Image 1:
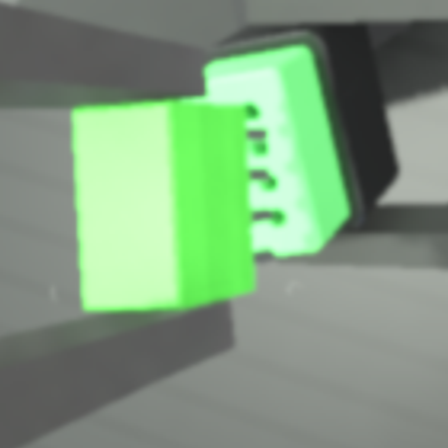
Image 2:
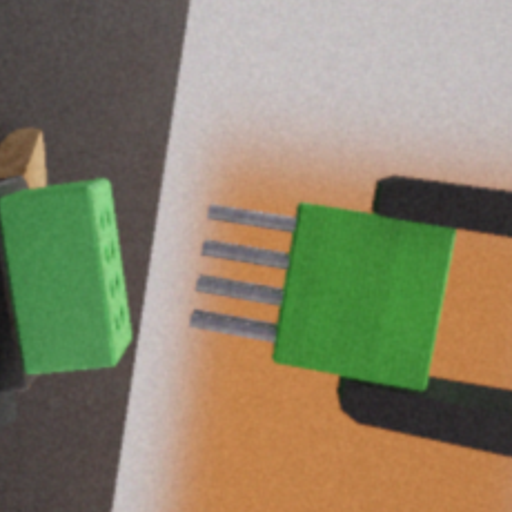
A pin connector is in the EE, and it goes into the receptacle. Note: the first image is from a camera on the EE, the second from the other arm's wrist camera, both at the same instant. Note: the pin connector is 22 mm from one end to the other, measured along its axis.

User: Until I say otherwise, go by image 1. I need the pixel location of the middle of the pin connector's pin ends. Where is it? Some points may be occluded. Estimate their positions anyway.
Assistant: (246, 195)
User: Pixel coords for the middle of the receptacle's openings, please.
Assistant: (246, 168)
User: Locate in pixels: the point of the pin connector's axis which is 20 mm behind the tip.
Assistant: (139, 206)
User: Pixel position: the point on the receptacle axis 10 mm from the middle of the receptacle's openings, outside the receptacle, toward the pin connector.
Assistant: (206, 203)
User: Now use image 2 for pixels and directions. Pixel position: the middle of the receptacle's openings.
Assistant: (112, 268)
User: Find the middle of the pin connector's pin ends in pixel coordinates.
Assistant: (200, 264)
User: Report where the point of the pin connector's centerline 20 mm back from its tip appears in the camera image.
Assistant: (411, 300)
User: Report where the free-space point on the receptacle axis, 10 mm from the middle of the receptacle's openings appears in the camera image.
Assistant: (210, 257)
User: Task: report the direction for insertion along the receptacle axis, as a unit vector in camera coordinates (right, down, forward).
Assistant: [-0.98, 0.11, 0.19]
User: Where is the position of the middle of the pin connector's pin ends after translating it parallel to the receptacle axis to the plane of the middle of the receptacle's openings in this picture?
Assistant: (106, 275)
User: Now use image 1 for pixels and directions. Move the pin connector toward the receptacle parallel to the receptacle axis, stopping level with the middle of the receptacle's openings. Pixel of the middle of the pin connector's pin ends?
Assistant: (281, 163)
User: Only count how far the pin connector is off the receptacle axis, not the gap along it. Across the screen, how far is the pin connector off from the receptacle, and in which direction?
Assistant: 3 mm to the right
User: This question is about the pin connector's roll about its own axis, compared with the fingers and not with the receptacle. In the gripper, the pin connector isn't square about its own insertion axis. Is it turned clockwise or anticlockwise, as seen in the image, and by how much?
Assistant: clockwise, 3.3°
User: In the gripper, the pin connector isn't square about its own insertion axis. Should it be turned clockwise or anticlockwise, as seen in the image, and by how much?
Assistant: anticlockwise, 3.3°
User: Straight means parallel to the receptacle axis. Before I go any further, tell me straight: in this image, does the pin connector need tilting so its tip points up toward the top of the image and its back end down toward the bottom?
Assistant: Yes
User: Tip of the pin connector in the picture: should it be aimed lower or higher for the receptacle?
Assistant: higher
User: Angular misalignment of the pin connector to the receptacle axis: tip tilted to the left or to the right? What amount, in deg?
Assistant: Right, 3.3°
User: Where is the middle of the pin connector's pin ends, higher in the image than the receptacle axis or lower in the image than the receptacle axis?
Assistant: Higher
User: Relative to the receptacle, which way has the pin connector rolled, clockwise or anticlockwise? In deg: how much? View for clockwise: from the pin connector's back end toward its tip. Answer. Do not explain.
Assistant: Clockwise, 5.2°
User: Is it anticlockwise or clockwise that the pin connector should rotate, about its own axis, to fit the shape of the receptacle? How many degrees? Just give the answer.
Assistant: Anticlockwise, 5.2°
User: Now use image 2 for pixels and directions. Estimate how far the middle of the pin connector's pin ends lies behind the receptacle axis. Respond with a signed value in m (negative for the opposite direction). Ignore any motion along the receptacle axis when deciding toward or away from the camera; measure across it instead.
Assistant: -0.004
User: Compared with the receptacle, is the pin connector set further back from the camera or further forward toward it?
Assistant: Further forward
